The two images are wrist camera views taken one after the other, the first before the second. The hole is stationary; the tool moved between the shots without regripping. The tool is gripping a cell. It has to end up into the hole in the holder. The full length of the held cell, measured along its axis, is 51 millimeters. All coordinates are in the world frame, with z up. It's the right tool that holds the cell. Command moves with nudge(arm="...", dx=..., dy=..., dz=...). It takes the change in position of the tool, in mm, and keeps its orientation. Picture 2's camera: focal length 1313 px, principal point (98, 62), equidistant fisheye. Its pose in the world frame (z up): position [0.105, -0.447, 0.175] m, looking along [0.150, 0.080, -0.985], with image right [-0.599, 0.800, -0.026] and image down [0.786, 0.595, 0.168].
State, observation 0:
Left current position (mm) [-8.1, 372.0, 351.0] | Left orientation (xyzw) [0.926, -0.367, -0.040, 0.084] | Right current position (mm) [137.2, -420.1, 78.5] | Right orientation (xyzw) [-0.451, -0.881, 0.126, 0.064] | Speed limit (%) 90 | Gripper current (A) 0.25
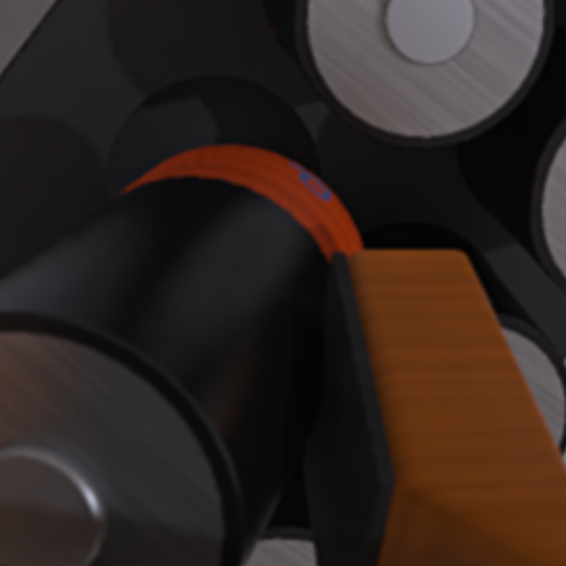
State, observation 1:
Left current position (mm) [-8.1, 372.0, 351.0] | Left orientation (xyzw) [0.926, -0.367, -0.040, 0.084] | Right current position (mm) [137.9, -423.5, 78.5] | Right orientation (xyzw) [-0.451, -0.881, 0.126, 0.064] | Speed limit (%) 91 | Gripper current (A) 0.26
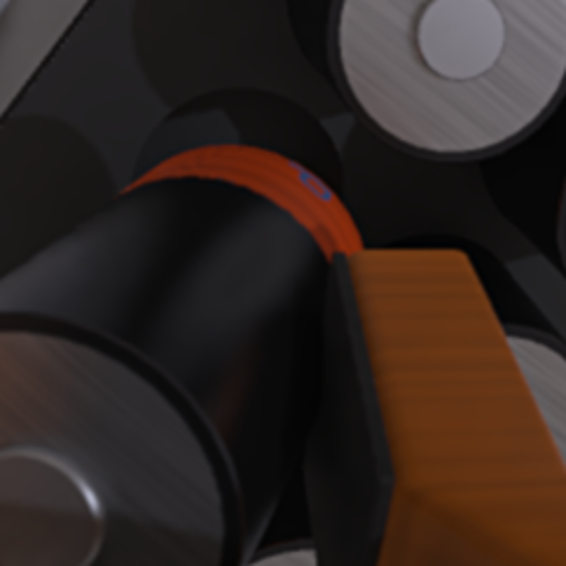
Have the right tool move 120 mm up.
nudge(arm="right", dx=0.0, dy=0.0, dz=120.0)
